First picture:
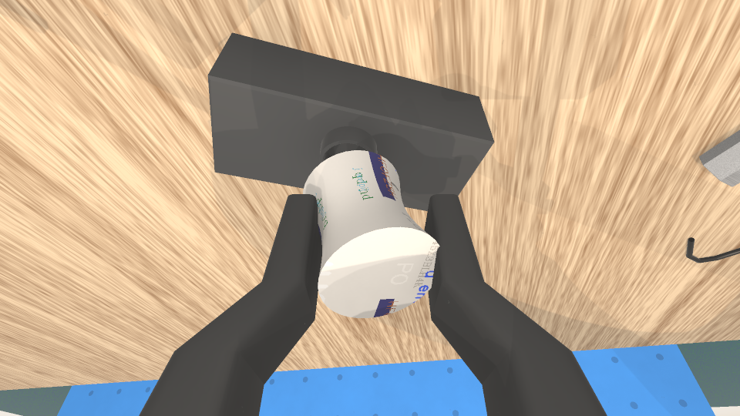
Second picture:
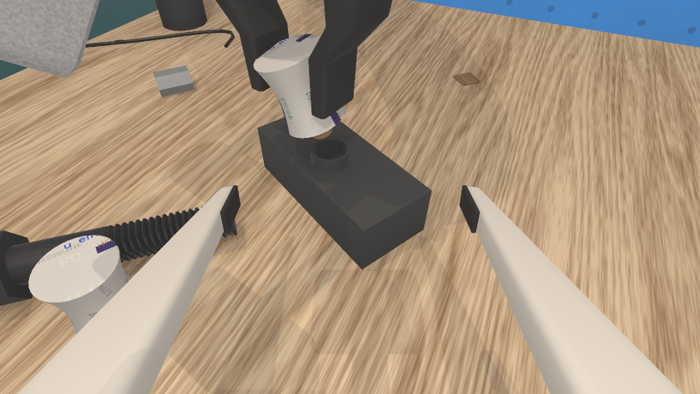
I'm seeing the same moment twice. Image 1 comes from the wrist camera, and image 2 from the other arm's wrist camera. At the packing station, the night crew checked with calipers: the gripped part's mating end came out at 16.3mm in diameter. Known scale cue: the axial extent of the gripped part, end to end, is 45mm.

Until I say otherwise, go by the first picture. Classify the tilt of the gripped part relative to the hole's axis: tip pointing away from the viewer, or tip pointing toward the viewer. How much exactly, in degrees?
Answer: away, 13°
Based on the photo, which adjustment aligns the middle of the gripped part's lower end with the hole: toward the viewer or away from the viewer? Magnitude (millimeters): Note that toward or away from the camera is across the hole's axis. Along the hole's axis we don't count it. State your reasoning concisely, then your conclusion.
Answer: The first picture: tip at (346, 178), hole at (348, 163)
The second picture: tip at (322, 132), hole at (330, 148)
Let g be the gap along the axis, d the offset away from the first picture's camera, and s the offset to the right in the first picture
s ≈ -0.1 mm
In the first picture it looks 5.1 mm out along the axis: 0.68 g + 0.73 d = 5.1
In the second picture it looks -3.8 mm across the axis (right is positive): 0.72 d - 0.7 s = -3.8
Solving: g = 13.3 mm, d = -5.4 mm
So: away, 5.4 mm
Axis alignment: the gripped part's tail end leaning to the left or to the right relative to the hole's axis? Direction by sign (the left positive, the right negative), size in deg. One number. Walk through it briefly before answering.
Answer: Tip at (346, 178)
30 mm back along its center line: (367, 236)
If it were straight, that would be at (341, 252)
The difference has a component of 24.5 px to the right
At about 3.57 px/mm, that's 24.5 / 3.57 = 6.9 mm
Its tail end leans asin(6.9 / 30) = 13° that way, so its tip points to the left
So: -13
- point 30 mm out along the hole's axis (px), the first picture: (343, 226)
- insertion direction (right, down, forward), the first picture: [0.00, -0.75, 0.66]
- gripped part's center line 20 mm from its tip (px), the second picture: (307, 100)
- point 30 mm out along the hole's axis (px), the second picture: (328, 100)
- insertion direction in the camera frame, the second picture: [-0.01, 0.71, 0.70]
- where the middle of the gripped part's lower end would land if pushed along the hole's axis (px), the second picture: (323, 153)
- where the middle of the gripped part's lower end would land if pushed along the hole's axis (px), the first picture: (348, 152)
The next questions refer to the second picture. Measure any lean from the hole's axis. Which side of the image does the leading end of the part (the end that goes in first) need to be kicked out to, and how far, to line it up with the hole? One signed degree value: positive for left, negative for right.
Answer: 18°
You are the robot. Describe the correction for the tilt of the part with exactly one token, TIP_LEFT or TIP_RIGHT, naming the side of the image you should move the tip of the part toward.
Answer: TIP_LEFT
